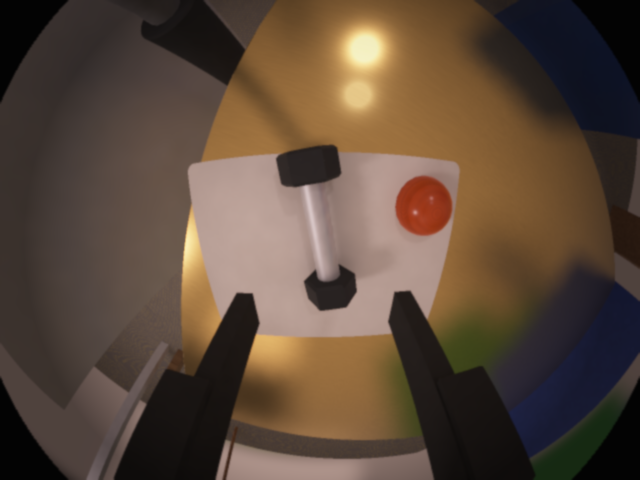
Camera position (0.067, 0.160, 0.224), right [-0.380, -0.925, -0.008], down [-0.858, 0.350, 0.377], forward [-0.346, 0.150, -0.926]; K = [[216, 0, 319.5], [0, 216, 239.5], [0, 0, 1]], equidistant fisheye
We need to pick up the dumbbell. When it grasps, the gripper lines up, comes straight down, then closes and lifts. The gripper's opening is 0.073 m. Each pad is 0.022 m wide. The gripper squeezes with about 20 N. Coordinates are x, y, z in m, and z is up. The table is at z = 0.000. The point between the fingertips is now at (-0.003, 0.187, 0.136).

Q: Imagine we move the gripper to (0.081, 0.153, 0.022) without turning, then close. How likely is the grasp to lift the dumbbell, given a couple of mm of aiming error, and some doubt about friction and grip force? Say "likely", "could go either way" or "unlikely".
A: unlikely

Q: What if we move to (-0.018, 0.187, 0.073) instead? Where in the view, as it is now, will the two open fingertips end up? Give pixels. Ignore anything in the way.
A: (285, 272) and (374, 270)

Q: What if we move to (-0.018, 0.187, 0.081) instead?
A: (283, 276) and (376, 275)

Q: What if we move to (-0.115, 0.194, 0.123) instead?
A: (322, 387) and (401, 380)

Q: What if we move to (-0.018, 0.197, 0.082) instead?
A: (273, 281) and (365, 280)

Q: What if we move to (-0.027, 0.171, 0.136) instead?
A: (301, 330) and (421, 323)

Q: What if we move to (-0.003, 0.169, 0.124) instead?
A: (288, 287) and (414, 283)

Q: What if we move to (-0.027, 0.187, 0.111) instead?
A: (283, 311) and (388, 308)
